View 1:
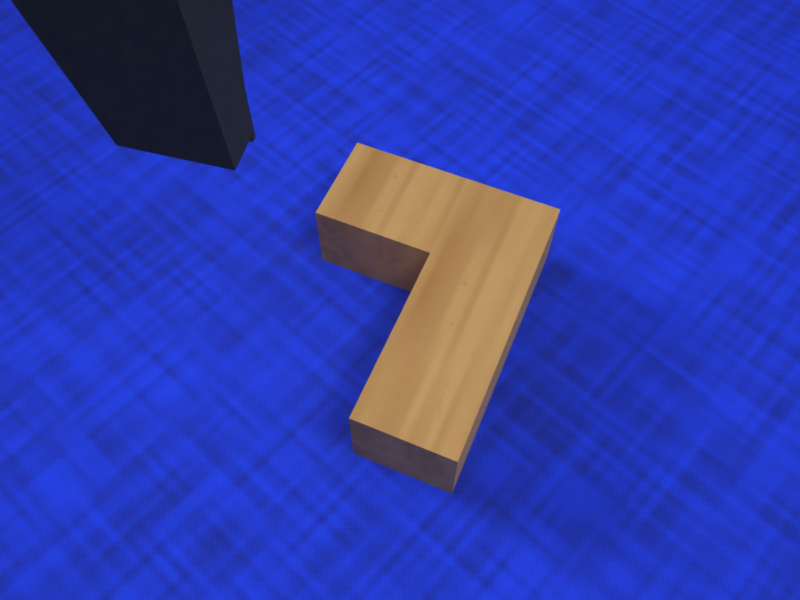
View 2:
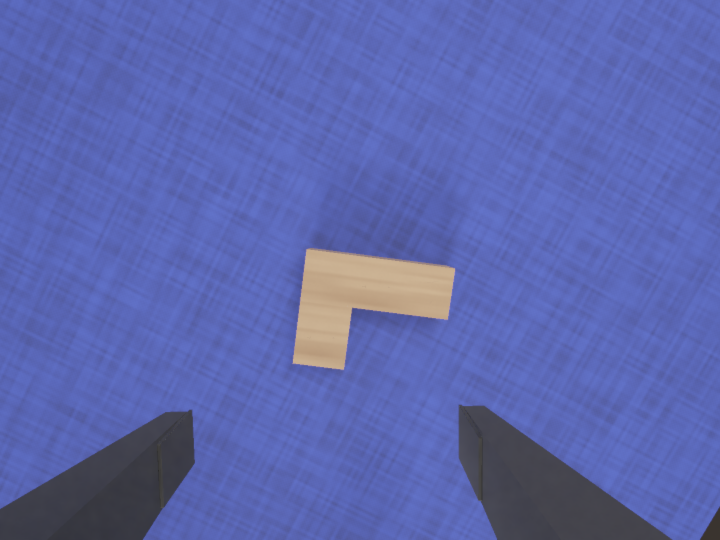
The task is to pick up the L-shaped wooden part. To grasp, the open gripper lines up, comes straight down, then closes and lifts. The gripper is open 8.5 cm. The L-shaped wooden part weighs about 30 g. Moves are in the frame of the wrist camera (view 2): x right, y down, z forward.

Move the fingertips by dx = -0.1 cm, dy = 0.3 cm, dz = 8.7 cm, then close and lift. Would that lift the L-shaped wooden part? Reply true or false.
false
